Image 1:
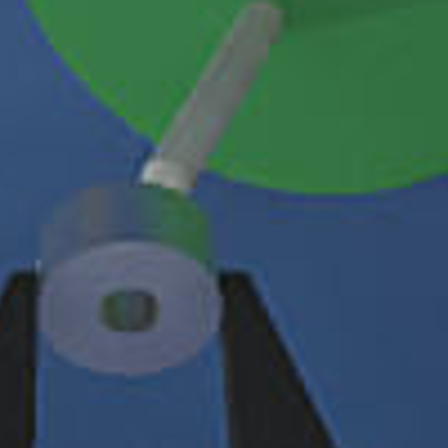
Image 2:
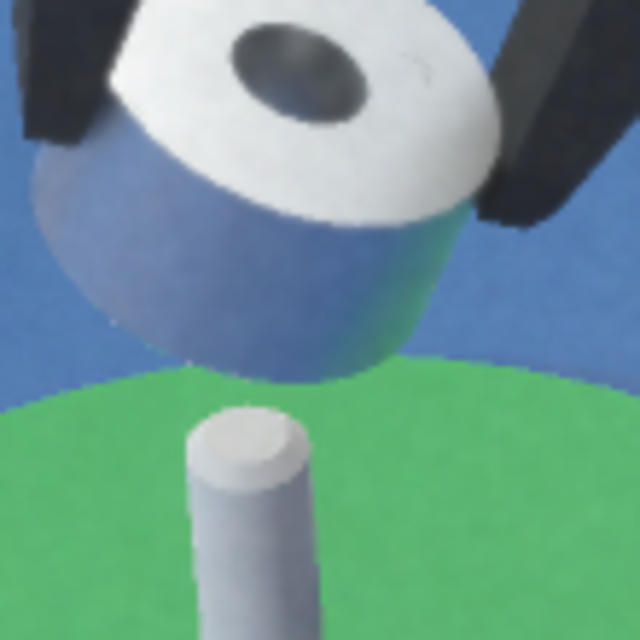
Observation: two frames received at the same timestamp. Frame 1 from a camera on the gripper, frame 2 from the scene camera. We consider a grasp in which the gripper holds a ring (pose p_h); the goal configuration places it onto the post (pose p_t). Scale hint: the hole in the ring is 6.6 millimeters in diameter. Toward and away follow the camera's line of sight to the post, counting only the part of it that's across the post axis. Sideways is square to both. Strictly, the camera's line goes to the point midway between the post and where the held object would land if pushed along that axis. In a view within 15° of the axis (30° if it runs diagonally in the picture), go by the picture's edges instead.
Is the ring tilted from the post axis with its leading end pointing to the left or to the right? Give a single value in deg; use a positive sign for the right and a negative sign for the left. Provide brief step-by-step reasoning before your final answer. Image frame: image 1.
Leading end at x=127, y=246
10 mm back along its center line: x=129, y=307
If it were straight, that would be at x=95, y=299
The difference has a component of 33.5 px to the right
At about 9.49 px/mm, that's 33.5 / 9.49 = 3.5 mm
Its back end leans asin(3.5 / 10) = 20° that way, so its leading end points to the left
So: -20
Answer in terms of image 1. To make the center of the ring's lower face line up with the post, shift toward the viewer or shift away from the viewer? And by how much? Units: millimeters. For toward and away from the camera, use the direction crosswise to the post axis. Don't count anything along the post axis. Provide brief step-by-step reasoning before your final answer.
Image 1: leading end at x=127, y=246, post at x=164, y=186
Image 2: leading end at x=230, y=237, post at x=246, y=434
Let g be the gap along the axis, d the offset away from image 1's camera, and s the offset to the right in image 1
s ≈ 0.0 mm
In image 1 it looks 7.8 mm out along the axis: 0.62 g + 0.79 d = 7.8
In image 2 it looks 9.2 mm out along the axis: 0.74 g - 0.63 d - 0.23 s = 9.2
Solving: g = 12.5 mm, d = 0.1 mm
So: toward, 0.1 mm
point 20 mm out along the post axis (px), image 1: x=104, y=284
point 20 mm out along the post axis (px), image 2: x=219, y=109
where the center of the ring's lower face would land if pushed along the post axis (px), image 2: x=246, y=436
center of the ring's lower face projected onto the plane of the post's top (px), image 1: x=163, y=187
